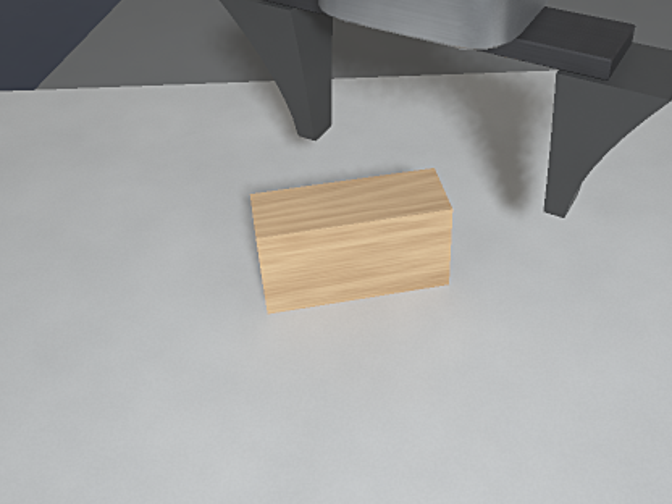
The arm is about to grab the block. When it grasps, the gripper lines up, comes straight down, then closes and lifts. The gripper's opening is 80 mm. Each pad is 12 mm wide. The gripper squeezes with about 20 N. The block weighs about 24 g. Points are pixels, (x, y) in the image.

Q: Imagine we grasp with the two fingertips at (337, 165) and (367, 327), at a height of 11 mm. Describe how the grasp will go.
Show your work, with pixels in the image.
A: Way in: clear.
The fingers overlap it by 21 mm from their tips.
Width at the pads: 21 mm
Once gripped, the pads press on it head-on.
Weight: about 24 g
Center of mass: (351, 240), 0 mm horizontally from the middle of where it's gripped
The pads can hold that.
Answer: It's held firmly, and lifts cleanly.
